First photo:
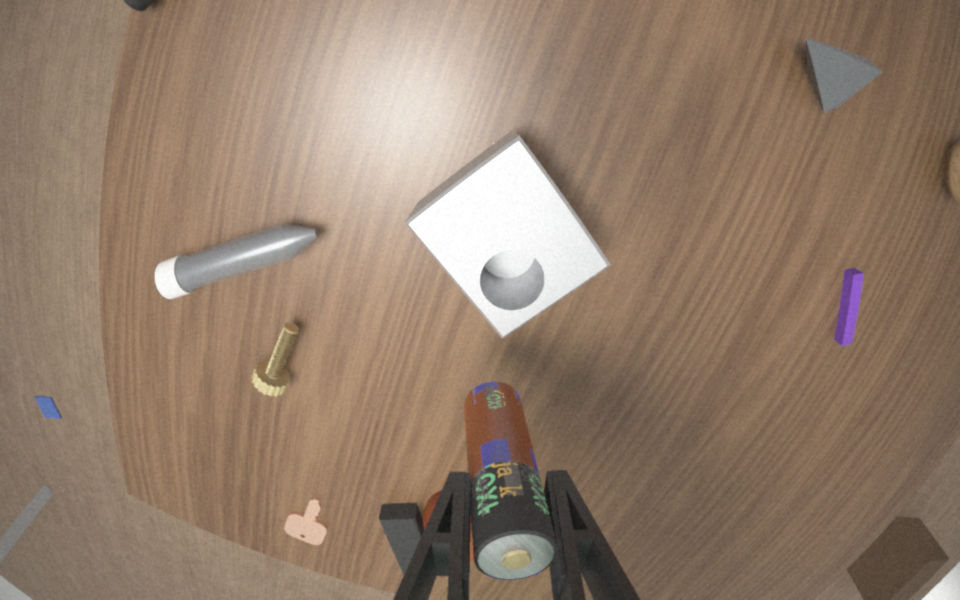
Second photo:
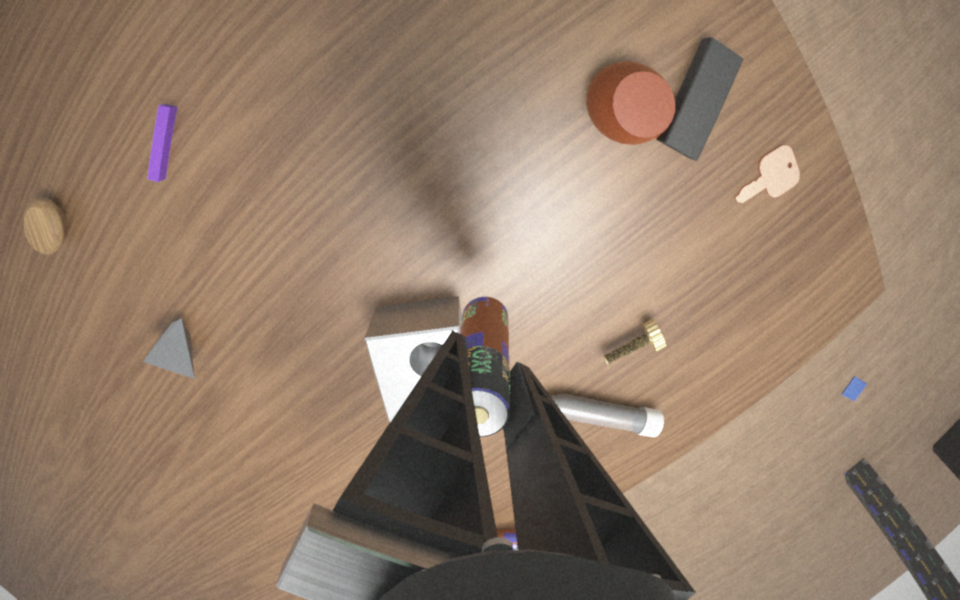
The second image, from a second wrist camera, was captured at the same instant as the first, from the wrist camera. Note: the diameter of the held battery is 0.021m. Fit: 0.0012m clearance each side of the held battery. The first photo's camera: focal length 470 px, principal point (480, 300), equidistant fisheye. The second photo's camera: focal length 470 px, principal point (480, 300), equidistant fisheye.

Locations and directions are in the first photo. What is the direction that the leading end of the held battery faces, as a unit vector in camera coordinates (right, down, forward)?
[-0.06, -0.36, 0.93]
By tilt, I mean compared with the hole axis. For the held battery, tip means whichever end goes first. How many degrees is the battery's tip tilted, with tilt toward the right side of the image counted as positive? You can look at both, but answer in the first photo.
-4°
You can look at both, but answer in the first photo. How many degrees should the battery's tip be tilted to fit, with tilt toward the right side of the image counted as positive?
4°
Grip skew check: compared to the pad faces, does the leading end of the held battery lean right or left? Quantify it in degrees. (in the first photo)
left, 4°
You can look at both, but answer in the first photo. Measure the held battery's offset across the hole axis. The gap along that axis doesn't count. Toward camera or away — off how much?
41.7 mm away from the camera.
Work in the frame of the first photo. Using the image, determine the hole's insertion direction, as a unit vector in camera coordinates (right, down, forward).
[0.01, -0.40, 0.92]
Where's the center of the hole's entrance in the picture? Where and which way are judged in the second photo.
(431, 360)
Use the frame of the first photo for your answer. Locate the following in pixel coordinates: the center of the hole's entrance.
(512, 280)
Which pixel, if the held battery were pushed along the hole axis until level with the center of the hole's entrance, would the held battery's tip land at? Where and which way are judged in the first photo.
(491, 381)
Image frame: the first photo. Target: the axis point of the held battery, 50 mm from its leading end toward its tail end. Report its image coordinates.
(507, 502)
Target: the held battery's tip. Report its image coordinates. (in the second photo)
(485, 317)
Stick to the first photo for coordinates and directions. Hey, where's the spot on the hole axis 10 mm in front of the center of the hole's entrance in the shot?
(513, 291)
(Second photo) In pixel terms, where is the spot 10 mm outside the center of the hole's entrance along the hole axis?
(430, 371)
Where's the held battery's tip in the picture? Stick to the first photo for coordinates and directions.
(492, 405)
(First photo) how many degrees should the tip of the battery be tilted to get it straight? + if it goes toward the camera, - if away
+2°
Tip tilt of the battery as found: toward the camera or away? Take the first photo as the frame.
As found, the tip is tilted 2° away from the camera.
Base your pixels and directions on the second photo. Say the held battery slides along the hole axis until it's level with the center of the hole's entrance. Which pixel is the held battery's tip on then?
(483, 301)
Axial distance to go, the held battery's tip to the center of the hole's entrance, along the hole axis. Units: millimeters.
16.2 mm
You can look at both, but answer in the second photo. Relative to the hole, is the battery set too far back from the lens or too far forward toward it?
Too far forward toward the lens, 34.4 mm.
